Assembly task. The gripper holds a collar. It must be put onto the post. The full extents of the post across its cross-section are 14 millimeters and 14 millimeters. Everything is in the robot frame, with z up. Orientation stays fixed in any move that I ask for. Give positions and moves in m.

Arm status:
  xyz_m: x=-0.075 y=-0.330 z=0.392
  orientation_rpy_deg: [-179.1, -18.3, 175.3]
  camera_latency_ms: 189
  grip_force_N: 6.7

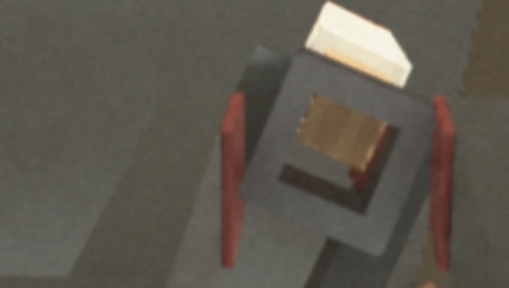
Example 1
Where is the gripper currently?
x=-0.075 y=-0.330 z=0.392
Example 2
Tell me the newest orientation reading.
[-179.1, -18.3, 175.3]
